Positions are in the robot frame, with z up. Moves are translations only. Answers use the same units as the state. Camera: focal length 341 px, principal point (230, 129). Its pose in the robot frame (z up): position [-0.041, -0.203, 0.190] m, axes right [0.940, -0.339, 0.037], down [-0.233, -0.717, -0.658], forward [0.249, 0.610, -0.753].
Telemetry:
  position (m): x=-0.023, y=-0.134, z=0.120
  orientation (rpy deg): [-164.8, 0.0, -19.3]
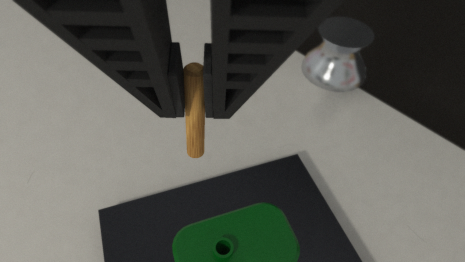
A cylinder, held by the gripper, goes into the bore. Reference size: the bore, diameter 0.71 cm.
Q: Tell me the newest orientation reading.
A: [-164.8, 0.0, -19.3]
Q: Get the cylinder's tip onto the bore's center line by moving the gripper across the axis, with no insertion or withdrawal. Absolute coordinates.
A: x=-0.015, y=-0.145, z=0.120
